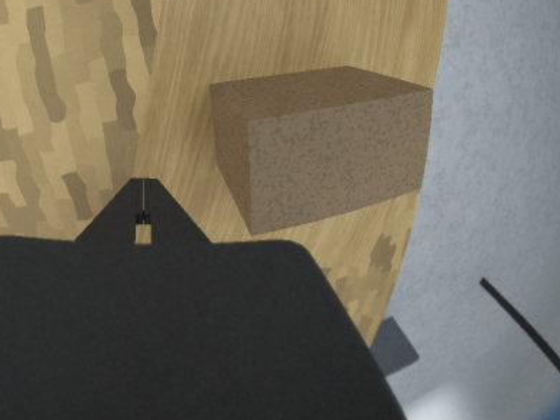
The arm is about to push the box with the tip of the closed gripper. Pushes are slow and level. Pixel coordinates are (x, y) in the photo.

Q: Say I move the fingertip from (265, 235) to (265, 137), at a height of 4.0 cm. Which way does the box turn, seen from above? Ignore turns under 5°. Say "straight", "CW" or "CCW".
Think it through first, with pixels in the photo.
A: In the photo, it goes mostly up.
The center of mass is at (314, 133). Projected to the push's height, it's at (311, 130).
The push's line passes left of the center of mass.
Pushing up, left of the center of mass, turns it clockwise.
Answer: CW
